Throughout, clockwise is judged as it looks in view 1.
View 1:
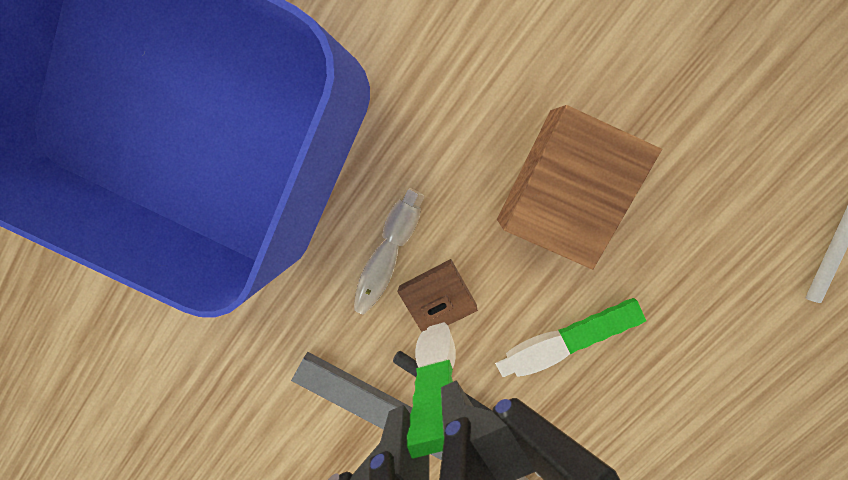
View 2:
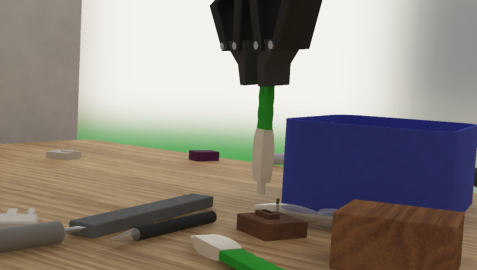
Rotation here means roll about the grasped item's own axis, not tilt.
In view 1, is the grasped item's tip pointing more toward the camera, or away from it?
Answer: Away
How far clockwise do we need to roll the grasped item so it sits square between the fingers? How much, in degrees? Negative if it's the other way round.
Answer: -11
